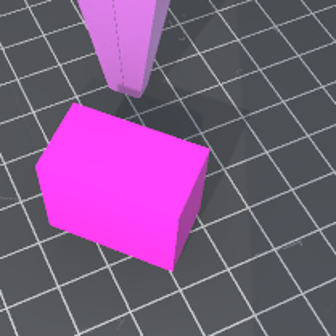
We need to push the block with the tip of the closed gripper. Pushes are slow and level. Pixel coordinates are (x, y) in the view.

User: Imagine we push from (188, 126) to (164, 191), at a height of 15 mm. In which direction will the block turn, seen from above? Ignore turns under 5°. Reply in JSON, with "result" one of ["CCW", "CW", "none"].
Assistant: {"result": "CW"}
